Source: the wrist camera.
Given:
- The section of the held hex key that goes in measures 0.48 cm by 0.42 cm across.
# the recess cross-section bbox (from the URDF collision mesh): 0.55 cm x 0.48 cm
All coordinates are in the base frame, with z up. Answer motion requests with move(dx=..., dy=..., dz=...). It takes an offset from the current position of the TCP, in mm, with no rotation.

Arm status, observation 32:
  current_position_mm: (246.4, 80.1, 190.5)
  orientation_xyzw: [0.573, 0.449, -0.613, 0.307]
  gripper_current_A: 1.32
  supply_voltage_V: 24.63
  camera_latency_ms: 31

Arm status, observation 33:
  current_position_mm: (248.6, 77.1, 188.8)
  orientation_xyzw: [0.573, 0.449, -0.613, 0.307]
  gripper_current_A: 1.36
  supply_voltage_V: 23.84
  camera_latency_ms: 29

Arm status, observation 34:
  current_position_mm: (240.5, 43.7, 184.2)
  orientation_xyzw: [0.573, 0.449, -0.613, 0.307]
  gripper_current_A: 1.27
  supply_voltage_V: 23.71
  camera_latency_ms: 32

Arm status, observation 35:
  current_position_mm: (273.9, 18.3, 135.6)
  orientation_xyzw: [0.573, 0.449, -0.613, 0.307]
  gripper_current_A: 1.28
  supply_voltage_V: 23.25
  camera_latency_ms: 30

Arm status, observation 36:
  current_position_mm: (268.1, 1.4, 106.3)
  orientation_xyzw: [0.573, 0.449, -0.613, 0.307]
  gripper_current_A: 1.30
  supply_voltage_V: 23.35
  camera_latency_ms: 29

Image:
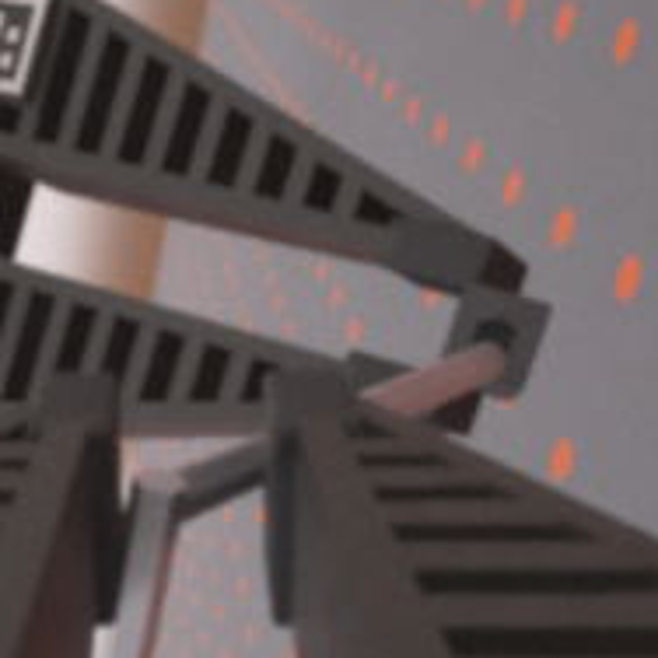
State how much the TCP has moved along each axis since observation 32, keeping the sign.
(21.7, -78.7, -84.2)
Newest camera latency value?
29 ms
